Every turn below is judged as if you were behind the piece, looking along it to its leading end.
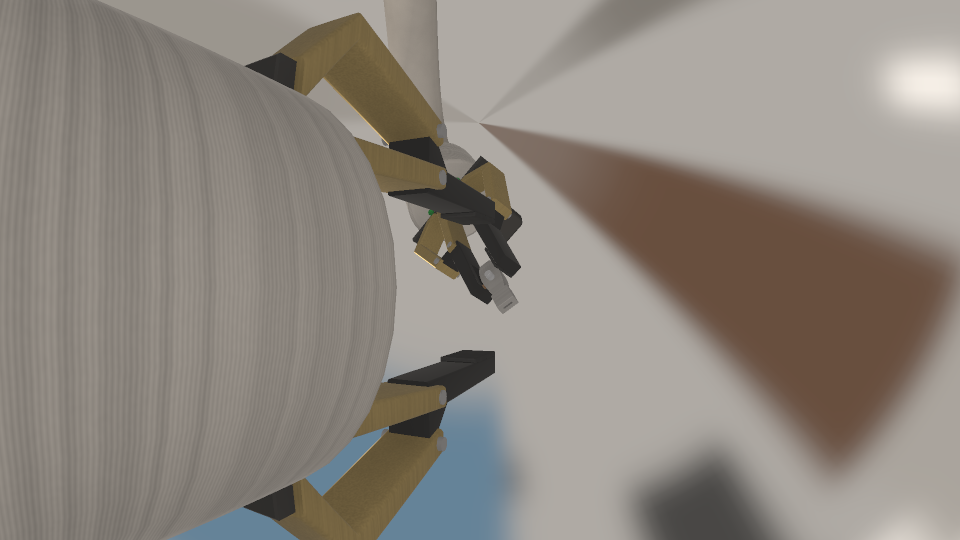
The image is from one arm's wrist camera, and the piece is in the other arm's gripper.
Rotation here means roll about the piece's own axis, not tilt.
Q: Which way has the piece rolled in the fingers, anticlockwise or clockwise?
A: Anticlockwise
